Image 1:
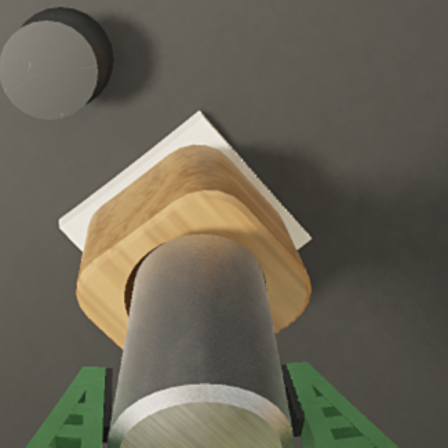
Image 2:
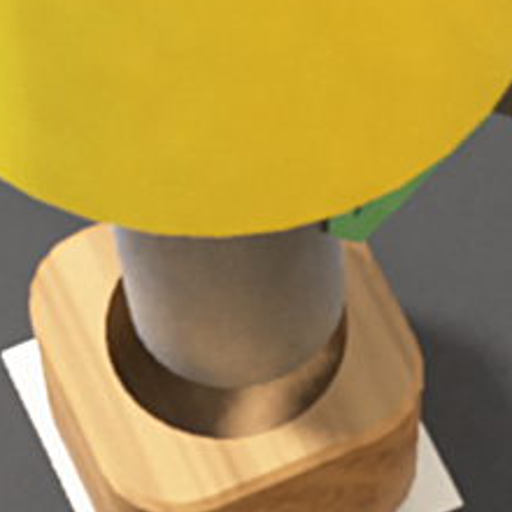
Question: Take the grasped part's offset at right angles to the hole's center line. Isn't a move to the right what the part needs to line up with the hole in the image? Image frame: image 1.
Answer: No
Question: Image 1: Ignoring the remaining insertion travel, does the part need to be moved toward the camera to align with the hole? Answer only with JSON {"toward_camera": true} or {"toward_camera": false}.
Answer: {"toward_camera": false}
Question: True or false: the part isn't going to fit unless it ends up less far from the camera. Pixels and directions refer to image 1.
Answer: False
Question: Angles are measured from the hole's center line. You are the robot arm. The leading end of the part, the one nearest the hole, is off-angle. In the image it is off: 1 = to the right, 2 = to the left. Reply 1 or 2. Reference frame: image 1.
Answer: 1
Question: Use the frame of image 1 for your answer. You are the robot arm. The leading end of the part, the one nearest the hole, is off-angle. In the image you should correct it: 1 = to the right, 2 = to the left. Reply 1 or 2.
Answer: 2
